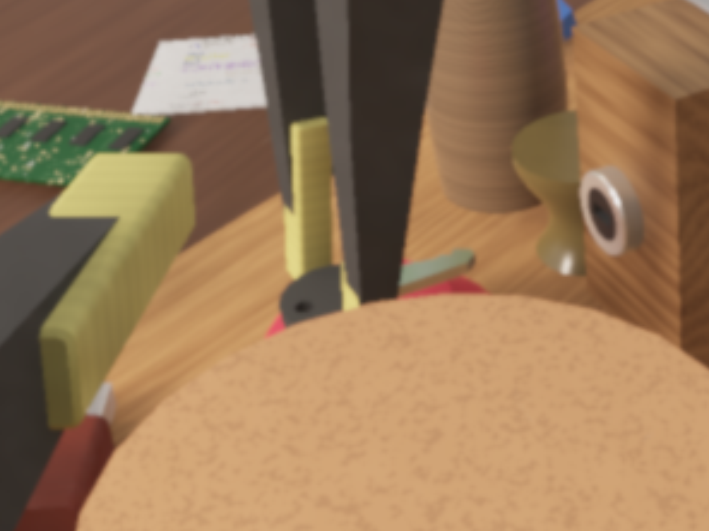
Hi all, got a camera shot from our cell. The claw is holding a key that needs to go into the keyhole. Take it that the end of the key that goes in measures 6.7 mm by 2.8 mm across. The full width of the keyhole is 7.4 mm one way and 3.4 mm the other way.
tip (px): (473, 255)
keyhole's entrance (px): (601, 214)
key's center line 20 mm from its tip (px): (387, 285)
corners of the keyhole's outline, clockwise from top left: (593, 200), (610, 215), (610, 228), (593, 213)
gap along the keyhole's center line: 31.8 mm
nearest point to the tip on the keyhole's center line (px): (474, 259)
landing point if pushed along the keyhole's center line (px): (600, 211)
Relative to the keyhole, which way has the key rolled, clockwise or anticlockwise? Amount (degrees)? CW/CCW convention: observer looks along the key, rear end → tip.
Hard to tell from this view: somewhere between 25° clockwise and 11° anticlockwise. A closer look or another angle would help.
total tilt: 0°
